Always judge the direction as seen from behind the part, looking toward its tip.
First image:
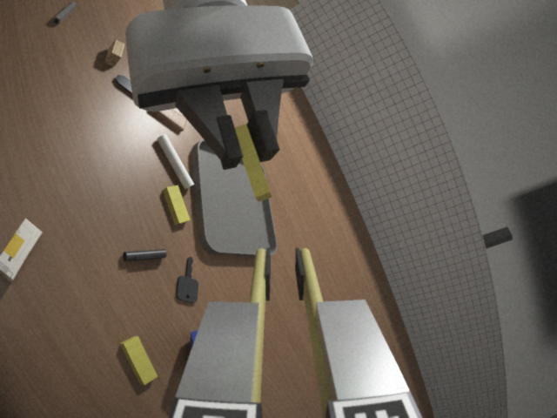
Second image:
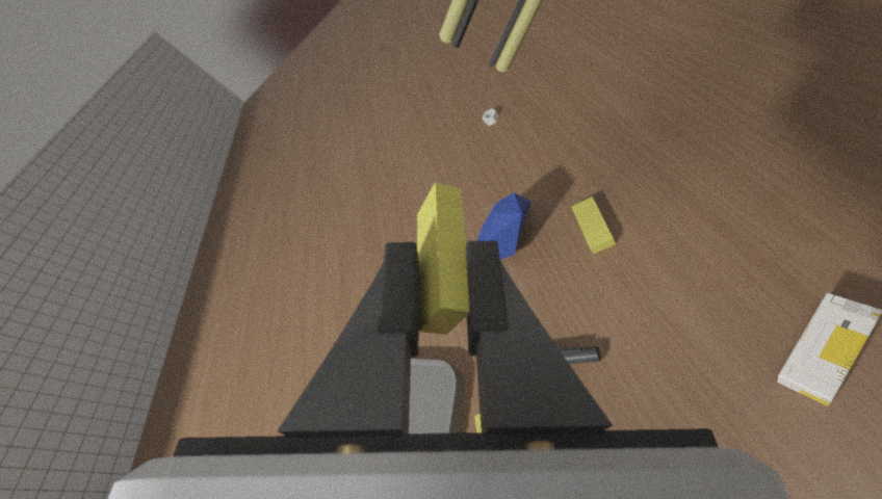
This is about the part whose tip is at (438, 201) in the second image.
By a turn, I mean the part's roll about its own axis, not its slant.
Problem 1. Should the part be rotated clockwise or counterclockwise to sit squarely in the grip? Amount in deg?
23° counterclockwise
